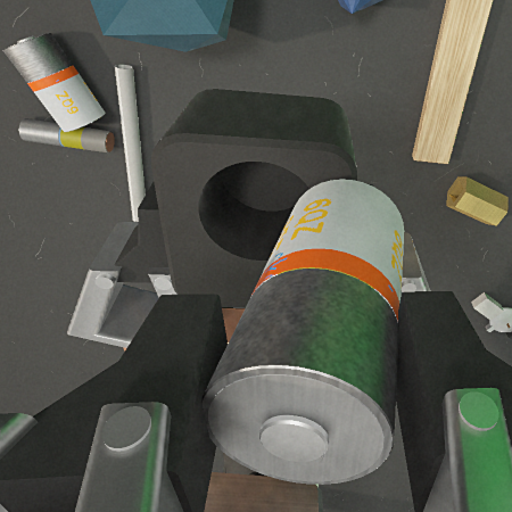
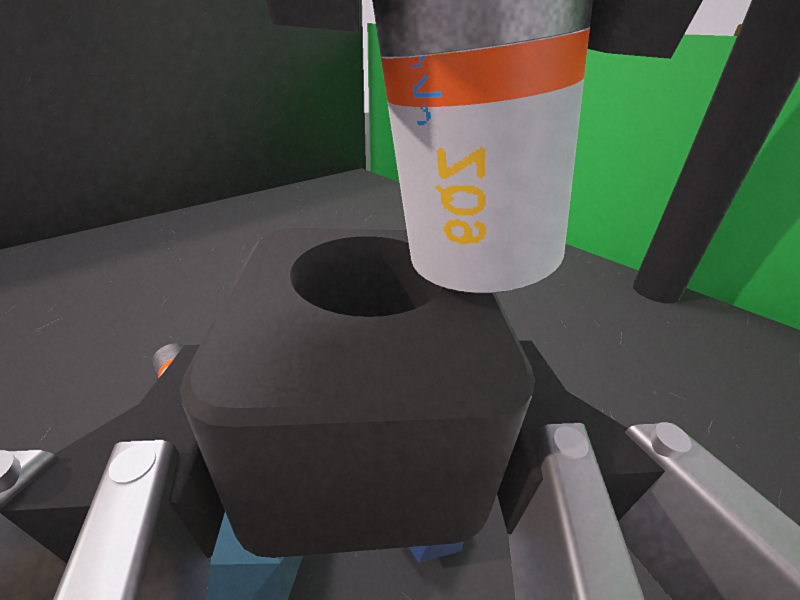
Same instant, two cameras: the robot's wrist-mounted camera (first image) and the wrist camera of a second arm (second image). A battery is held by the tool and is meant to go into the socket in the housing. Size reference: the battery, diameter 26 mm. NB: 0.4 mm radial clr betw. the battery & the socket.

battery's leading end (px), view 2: (484, 250)
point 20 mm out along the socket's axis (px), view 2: (370, 153)
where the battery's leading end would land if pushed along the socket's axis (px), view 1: (346, 219)
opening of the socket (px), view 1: (259, 214)
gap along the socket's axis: 4.4 mm
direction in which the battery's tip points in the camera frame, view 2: [0.13, 0.81, 0.57]
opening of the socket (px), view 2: (369, 269)
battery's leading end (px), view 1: (347, 229)
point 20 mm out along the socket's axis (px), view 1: (248, 269)
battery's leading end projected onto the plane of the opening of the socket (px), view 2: (480, 272)
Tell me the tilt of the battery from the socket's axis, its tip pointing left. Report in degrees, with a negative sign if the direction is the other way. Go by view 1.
-11
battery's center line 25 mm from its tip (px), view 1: (328, 304)
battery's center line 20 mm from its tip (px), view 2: (482, 131)
